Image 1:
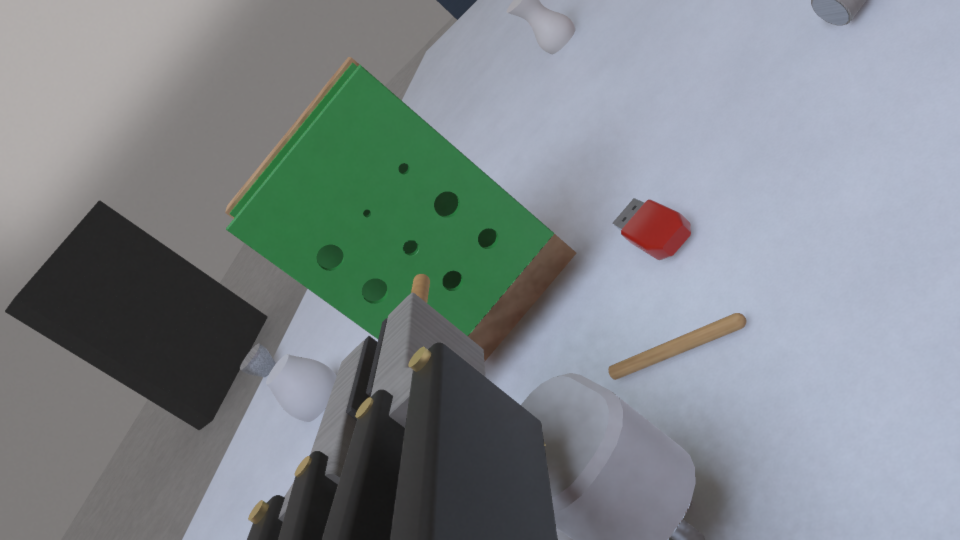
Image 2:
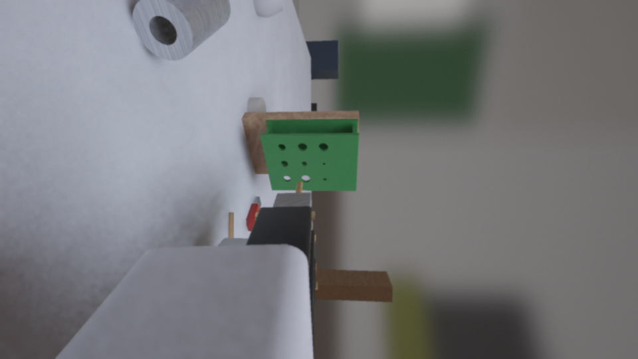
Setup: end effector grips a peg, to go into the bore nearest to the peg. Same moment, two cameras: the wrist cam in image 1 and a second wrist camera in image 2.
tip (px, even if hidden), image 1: (421, 280)
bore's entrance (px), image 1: (410, 248)
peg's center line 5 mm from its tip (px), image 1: (420, 288)
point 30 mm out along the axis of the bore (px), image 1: (427, 272)
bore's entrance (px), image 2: (304, 163)
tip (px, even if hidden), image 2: (299, 183)
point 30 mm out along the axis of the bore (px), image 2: (300, 185)
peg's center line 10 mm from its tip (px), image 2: (299, 189)
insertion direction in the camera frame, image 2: [0.06, -0.66, 0.75]
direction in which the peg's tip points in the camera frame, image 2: [0.00, -0.42, 0.91]
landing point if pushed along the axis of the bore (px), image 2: (303, 161)
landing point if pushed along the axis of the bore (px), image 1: (405, 255)
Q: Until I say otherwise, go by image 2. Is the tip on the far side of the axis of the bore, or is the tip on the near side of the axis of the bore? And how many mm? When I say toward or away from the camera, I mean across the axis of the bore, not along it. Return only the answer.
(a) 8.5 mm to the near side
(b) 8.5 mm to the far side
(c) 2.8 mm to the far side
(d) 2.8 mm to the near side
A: d
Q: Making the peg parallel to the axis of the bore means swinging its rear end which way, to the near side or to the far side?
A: far side
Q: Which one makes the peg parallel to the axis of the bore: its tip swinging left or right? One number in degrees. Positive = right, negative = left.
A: 1
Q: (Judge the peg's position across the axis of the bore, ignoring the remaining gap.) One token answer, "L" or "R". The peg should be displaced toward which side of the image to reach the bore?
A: R
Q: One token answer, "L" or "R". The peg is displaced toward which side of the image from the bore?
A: L
